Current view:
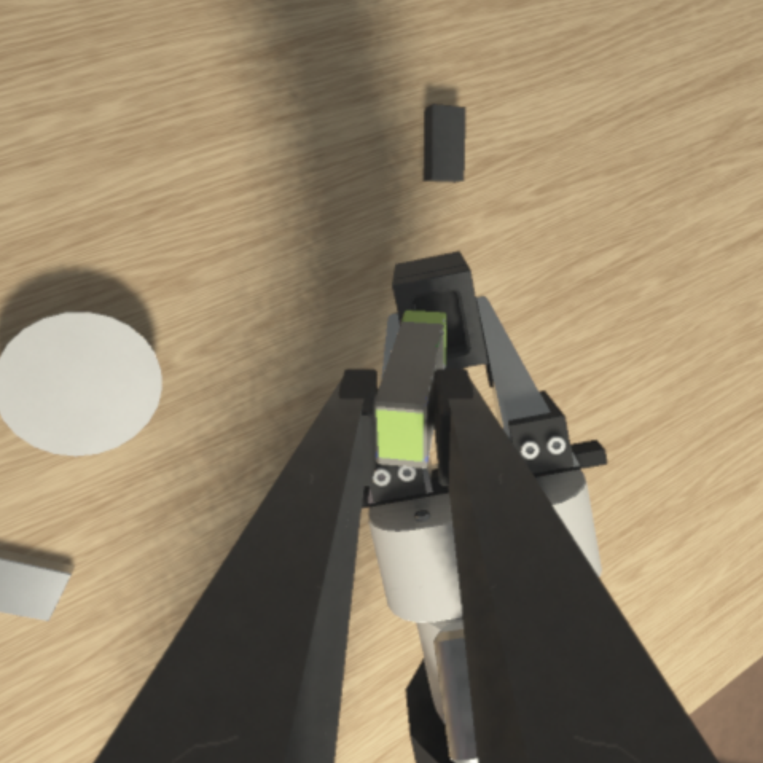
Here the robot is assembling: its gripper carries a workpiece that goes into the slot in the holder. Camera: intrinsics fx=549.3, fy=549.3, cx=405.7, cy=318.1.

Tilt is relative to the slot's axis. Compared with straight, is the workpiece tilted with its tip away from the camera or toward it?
It's tilted with its tip toward the camera.
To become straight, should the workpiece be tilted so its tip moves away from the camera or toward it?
It should be tilted so its tip moves away from the camera.
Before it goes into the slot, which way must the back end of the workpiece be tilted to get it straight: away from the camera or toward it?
The back end must be tilted 12° toward the camera.
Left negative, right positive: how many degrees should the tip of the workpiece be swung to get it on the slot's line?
-10°
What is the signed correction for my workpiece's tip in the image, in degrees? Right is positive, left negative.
-10°
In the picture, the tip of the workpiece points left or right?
right
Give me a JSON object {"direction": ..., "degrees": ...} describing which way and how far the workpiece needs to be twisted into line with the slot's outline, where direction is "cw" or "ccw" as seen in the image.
{"direction": "ccw", "degrees": 12}
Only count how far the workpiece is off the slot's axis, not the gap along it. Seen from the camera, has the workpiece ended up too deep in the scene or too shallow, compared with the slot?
Too deep
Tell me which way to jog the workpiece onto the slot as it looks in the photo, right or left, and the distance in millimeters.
Right, 4.7 millimeters
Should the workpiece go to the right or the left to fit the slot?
It should go to the right.
